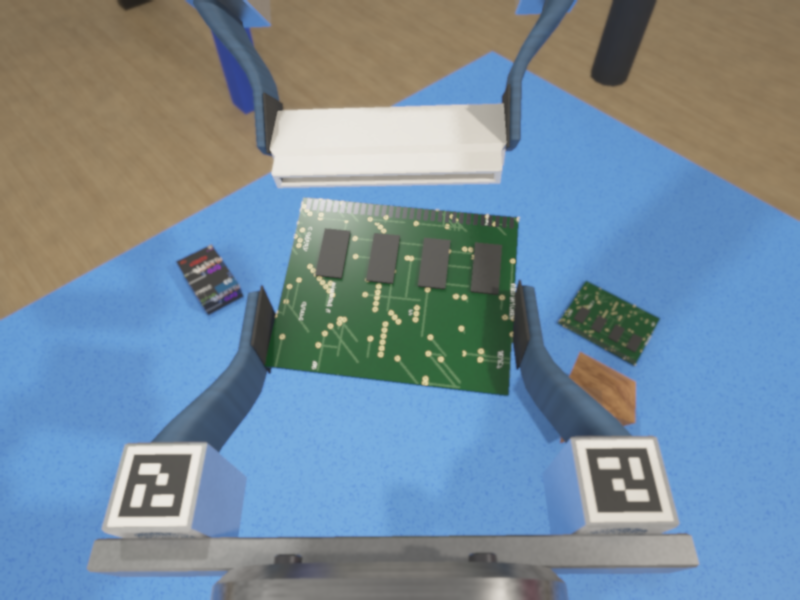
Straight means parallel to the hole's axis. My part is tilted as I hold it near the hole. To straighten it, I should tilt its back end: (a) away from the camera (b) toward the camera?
b
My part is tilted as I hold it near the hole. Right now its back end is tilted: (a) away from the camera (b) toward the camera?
a
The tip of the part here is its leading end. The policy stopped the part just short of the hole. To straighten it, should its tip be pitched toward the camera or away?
Its tip should be pitched away from the camera.
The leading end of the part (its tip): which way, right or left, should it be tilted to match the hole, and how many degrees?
Left, 5°
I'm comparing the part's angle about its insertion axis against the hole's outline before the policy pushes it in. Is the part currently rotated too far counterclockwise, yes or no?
No.
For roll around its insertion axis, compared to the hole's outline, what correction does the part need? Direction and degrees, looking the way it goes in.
Counterclockwise 2°
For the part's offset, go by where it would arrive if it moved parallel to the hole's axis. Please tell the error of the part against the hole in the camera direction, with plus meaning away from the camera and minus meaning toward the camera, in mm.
+1.2 mm
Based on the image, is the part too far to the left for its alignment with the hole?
No
